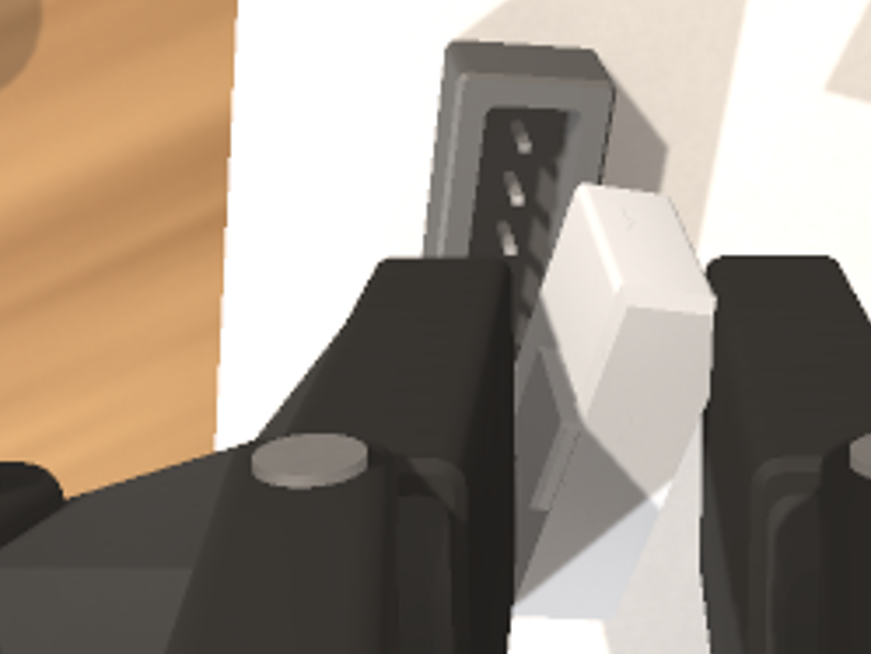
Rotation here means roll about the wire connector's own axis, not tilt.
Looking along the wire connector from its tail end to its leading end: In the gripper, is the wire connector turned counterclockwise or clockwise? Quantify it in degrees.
Clockwise, 18 deg
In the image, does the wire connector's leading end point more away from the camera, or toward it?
Away
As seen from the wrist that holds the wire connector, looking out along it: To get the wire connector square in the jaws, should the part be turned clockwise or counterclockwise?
Counterclockwise
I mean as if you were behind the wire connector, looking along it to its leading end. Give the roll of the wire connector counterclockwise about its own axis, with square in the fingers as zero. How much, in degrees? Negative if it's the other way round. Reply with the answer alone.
-18
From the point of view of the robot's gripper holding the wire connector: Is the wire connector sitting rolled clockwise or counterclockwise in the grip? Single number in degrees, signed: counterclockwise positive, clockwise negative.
-18
